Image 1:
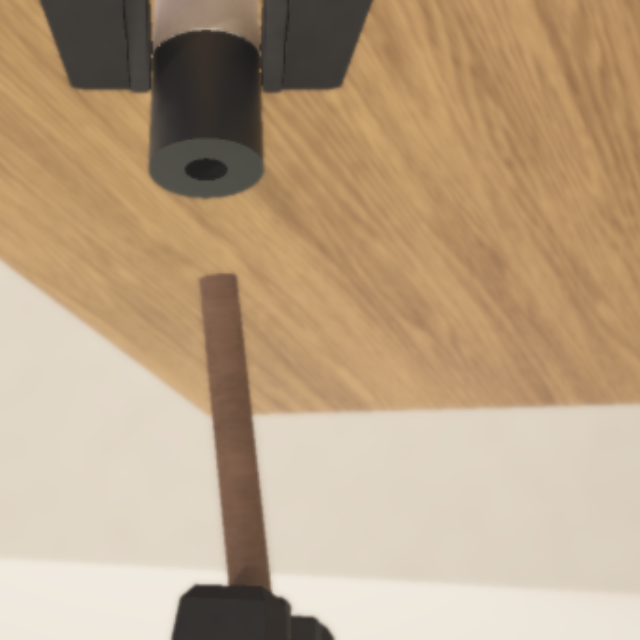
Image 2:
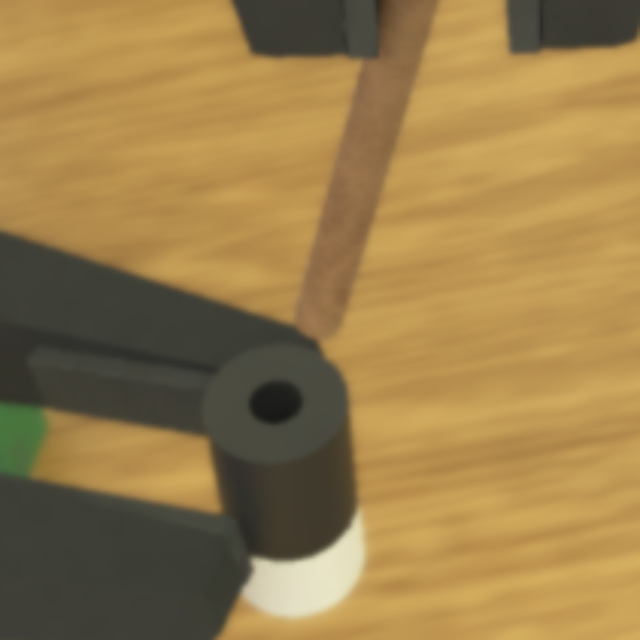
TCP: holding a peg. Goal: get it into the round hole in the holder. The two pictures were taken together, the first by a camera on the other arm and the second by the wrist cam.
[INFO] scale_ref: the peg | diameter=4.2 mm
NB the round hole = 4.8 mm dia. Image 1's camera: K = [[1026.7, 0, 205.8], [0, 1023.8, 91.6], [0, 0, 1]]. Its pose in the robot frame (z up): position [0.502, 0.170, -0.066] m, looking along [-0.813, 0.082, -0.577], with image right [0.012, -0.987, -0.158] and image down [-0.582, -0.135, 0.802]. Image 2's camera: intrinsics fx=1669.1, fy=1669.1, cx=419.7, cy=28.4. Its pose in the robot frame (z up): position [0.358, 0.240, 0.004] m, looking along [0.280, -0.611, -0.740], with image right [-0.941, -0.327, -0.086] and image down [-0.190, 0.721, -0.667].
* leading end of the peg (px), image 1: x=217, y=277
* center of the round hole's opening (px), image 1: x=206, y=169
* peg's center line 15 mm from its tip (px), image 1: x=232, y=421
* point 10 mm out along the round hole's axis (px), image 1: x=206, y=251
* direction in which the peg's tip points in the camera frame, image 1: [-0.10, -0.92, 0.37]
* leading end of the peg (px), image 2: x=318, y=319
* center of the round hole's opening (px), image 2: x=275, y=402
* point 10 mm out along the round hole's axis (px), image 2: x=265, y=326
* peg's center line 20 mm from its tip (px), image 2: x=367, y=146
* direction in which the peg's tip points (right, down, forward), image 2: [-0.22, 0.76, 0.61]
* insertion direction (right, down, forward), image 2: [0.03, 0.77, 0.63]
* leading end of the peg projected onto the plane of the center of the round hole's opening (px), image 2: x=327, y=403
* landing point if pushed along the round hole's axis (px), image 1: x=217, y=189
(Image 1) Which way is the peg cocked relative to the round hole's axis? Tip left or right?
left
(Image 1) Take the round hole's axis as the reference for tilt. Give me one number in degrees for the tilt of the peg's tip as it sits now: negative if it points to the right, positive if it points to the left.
+6°
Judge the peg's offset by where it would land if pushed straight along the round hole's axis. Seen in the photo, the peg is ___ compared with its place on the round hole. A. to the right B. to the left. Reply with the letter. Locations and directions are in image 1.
A
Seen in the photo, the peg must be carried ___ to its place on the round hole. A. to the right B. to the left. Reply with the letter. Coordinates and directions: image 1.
B
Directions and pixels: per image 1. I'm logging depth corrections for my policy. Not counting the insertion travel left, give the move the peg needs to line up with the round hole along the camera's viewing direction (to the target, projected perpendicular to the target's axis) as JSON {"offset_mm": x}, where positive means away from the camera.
{"offset_mm": -4}
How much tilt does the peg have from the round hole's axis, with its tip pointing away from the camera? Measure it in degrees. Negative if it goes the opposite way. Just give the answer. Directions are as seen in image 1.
-14
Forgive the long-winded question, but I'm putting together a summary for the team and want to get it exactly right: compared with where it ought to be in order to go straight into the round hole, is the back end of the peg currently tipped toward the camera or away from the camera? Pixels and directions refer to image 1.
Away
